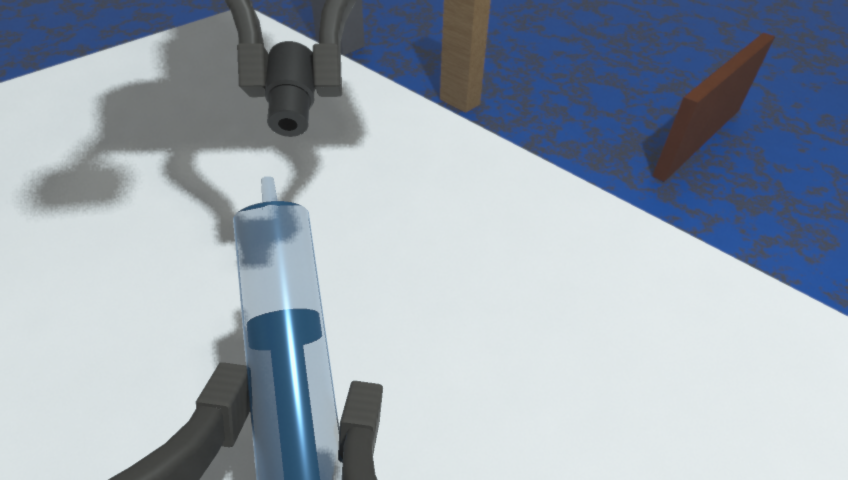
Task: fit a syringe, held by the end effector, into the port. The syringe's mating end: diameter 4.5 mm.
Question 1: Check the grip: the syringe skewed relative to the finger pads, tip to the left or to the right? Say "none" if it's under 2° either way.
left
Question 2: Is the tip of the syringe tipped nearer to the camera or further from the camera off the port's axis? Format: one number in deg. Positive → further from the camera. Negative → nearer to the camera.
-5.3
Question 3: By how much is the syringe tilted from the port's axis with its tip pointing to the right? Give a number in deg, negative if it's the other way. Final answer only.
-9.8
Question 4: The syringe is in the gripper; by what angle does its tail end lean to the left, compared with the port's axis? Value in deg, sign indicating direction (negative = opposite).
-9.8
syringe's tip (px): (267, 179)
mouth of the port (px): (287, 124)
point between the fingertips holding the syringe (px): (301, 393)
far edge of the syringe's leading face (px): (267, 182)
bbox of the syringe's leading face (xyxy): [261, 176, 273, 182]
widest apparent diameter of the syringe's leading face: 13 px
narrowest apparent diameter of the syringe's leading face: 6 px
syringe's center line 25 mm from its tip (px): (276, 257)
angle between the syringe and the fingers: 44.0°
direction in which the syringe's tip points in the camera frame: [-0.20, -0.92, 0.34]
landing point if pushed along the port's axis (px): (272, 119)
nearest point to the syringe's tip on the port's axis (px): (283, 184)
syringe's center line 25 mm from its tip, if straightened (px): (260, 254)
